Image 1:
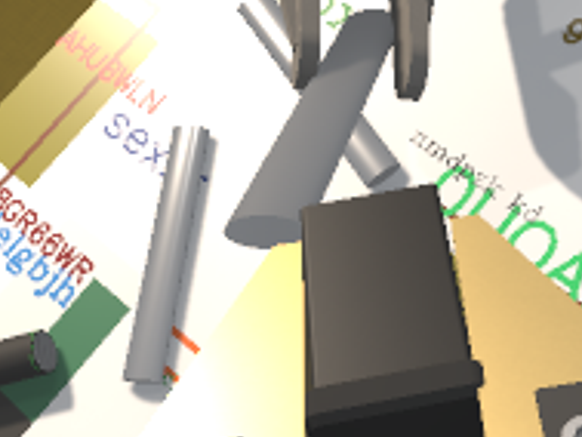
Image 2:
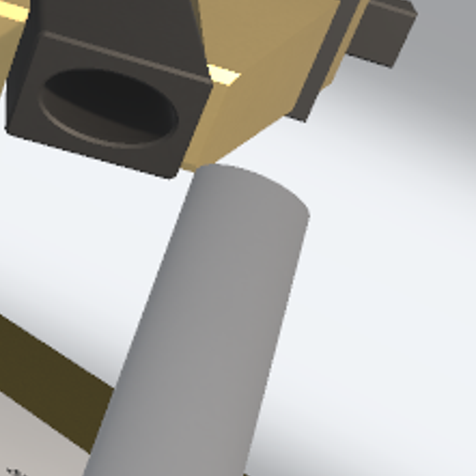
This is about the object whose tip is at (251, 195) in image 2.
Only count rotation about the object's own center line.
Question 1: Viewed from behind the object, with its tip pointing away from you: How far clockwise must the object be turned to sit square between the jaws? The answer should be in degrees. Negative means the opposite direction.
-18
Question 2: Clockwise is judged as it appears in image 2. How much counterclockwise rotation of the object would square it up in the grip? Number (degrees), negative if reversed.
18
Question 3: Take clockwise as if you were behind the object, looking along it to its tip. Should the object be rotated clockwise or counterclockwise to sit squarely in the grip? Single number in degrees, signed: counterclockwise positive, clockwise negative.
18
